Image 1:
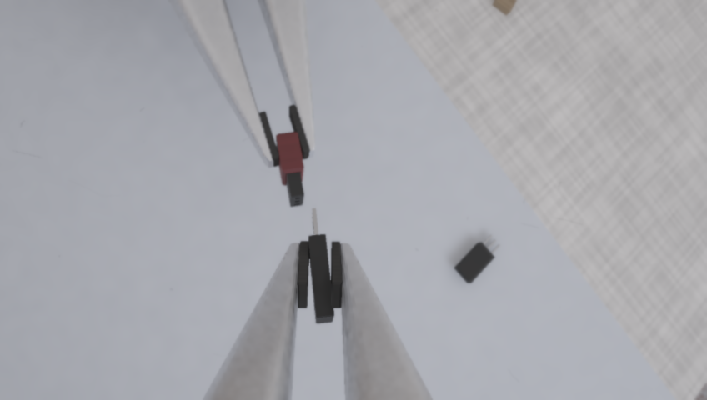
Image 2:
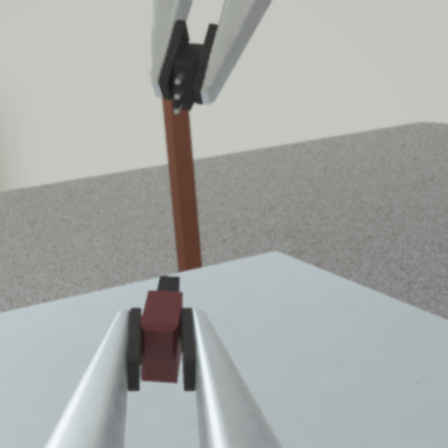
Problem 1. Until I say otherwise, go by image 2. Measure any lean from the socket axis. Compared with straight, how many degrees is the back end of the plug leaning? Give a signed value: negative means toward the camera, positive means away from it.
-3°
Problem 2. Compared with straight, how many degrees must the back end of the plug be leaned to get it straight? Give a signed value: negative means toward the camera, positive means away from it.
+3°
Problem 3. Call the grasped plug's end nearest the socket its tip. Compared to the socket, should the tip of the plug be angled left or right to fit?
Right.
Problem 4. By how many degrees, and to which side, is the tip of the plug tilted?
4° to the left
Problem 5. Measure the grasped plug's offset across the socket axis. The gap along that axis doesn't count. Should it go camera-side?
No.
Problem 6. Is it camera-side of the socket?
Yes.
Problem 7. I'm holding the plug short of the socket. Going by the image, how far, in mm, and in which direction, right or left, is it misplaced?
9.6 mm, left
